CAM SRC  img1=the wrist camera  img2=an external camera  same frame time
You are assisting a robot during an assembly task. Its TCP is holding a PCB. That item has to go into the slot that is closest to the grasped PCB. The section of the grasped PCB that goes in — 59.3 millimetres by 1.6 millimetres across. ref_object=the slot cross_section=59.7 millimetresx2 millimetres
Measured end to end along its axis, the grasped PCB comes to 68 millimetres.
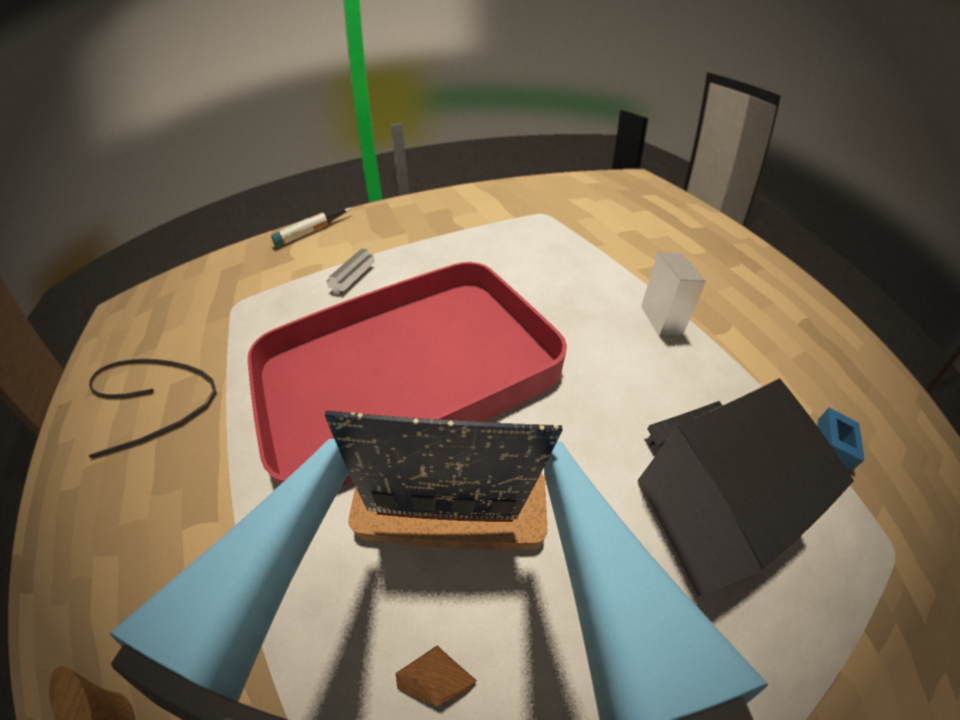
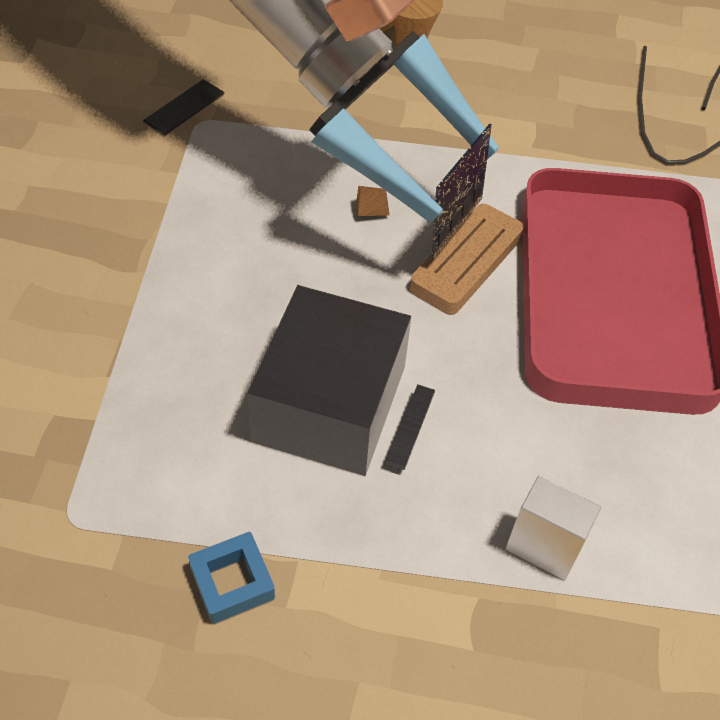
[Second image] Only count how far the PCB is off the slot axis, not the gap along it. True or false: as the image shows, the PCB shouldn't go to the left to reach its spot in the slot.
True

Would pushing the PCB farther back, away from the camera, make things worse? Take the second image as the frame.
Yes

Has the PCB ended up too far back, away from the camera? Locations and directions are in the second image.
Yes

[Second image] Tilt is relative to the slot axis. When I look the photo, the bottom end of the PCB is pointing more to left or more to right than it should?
right

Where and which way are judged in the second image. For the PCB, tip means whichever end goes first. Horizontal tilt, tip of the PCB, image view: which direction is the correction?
Left

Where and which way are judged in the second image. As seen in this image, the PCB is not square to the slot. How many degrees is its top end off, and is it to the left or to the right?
3 degrees, to the left

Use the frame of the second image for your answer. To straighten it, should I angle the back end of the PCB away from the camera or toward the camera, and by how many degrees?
Away from the camera, 5 degrees

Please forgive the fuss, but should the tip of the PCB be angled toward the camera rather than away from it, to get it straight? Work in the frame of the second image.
Yes

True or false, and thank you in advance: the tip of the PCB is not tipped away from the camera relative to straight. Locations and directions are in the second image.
False

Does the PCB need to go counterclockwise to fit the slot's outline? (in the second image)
No

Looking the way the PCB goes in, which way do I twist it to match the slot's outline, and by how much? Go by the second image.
Clockwise, 2°
